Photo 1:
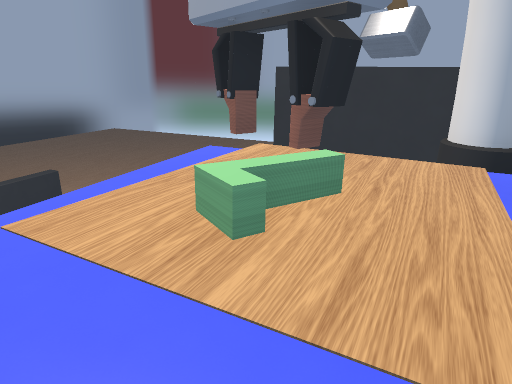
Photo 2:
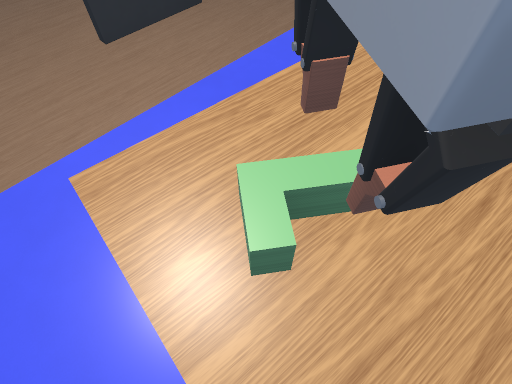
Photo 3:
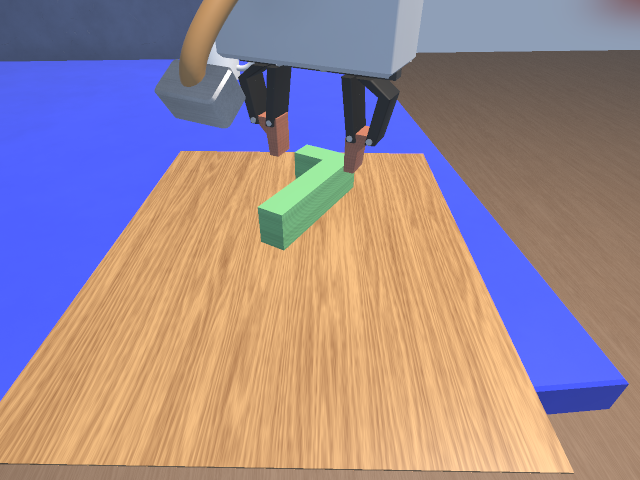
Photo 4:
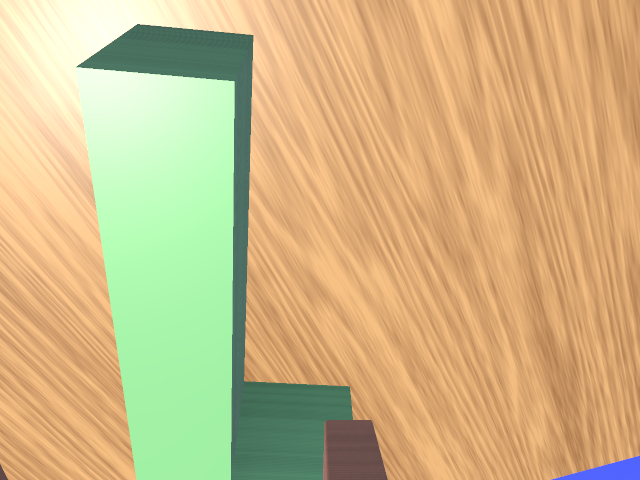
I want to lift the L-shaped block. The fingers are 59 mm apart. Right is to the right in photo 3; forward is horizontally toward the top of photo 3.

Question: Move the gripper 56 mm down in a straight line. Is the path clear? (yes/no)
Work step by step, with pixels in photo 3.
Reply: Path of the gripper's tip: [315, 159] to [315, 216]
Height above the table: 48 mm to -8 mm
After 48 mm, a finger hits the table at [341, 222].
Answer: no
